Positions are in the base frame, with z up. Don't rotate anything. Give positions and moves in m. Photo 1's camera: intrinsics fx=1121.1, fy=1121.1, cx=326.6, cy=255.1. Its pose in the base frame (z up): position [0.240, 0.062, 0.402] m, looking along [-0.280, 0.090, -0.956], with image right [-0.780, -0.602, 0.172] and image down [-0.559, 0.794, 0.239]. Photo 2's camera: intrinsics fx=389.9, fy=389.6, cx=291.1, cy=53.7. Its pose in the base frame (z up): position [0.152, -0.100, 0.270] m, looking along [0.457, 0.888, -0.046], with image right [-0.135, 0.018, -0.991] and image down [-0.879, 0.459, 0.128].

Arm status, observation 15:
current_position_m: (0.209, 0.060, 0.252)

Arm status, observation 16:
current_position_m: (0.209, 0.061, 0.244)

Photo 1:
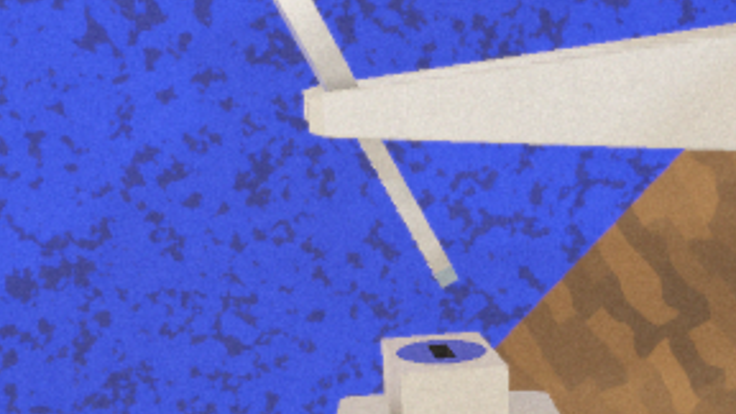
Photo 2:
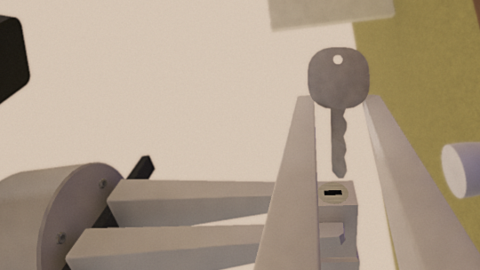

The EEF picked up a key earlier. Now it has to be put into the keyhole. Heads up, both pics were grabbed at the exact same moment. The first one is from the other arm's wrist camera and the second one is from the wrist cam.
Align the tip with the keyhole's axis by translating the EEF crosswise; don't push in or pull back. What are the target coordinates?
(0.211, 0.062, 0.247)
